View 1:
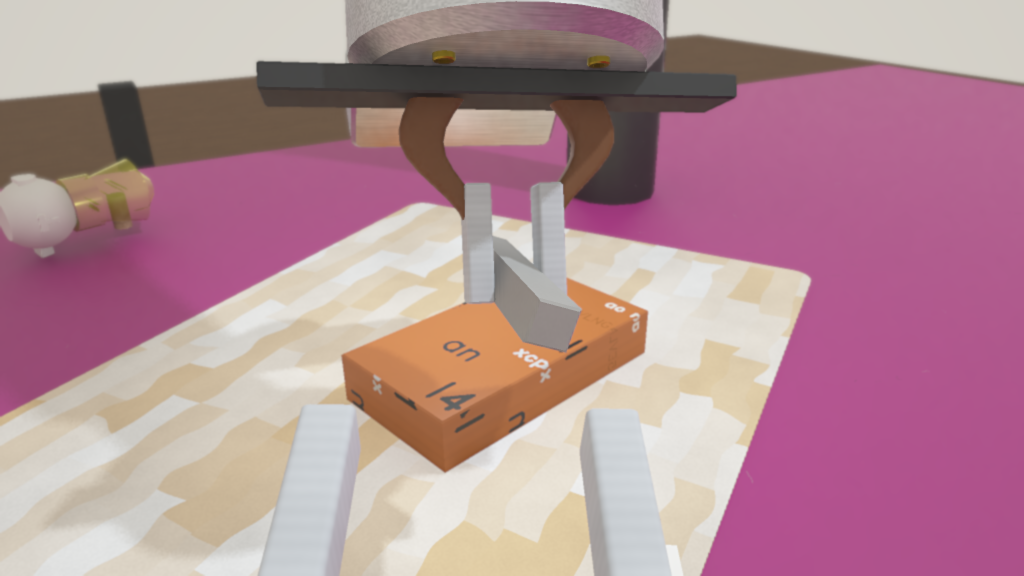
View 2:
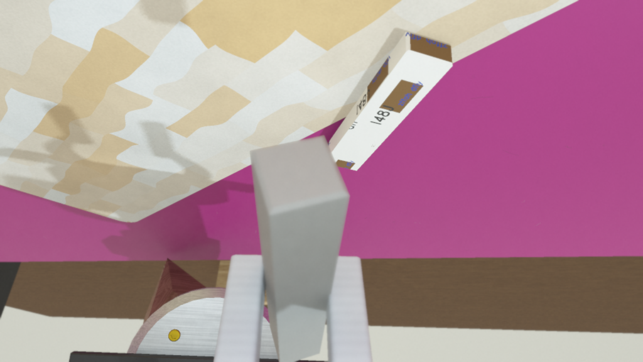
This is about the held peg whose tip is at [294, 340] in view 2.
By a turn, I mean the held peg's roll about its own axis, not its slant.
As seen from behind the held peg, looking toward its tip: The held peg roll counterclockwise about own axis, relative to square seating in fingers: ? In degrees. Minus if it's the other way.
17
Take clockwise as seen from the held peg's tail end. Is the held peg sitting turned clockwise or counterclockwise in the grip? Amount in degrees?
Counterclockwise, 17°
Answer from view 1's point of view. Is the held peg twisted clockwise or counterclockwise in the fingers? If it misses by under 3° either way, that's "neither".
Clockwise
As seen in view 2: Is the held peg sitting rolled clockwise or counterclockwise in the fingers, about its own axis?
Counterclockwise
